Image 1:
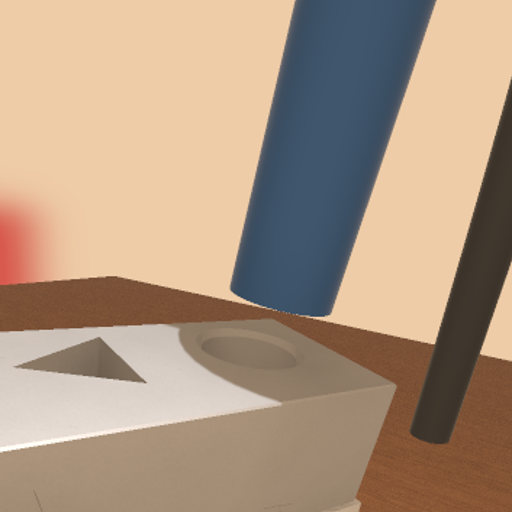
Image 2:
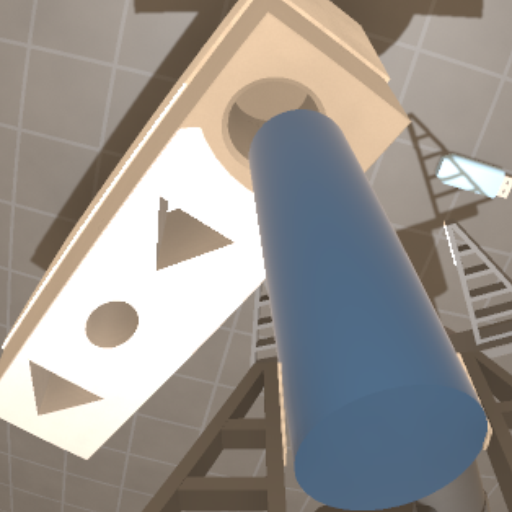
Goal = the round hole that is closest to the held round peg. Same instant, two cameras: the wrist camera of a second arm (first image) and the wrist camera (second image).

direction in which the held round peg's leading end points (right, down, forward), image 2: [-0.07, -0.44, 0.90]
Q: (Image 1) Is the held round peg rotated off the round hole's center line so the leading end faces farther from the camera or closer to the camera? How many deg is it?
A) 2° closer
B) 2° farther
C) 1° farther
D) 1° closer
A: A
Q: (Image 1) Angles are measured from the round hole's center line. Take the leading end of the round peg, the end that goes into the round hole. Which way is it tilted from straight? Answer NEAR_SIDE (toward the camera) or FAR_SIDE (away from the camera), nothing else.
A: NEAR_SIDE
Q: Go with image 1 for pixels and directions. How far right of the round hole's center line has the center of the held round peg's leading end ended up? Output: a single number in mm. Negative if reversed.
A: 5.9
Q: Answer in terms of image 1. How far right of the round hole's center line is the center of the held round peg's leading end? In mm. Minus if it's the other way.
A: 5.9
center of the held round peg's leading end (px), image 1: [280, 299]
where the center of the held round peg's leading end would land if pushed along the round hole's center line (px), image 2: [294, 133]
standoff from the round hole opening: 17.1 mm
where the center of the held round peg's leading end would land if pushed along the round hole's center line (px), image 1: [268, 354]
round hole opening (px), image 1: [250, 347]
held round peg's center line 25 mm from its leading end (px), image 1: [306, 206]
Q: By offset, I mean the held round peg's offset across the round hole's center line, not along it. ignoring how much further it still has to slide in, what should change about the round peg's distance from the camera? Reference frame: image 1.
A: make it farther
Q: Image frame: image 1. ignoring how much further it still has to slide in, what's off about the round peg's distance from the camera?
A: it's too close
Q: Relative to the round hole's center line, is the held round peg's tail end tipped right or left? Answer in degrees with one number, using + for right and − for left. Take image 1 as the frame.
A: 3
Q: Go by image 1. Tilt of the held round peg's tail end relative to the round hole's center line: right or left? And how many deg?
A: 3° right
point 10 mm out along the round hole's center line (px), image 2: [276, 140]
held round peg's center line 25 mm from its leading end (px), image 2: [311, 194]
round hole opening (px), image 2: [274, 127]
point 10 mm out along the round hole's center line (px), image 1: [256, 316]
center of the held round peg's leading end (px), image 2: [298, 156]
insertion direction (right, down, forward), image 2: [-0.02, -0.47, 0.88]
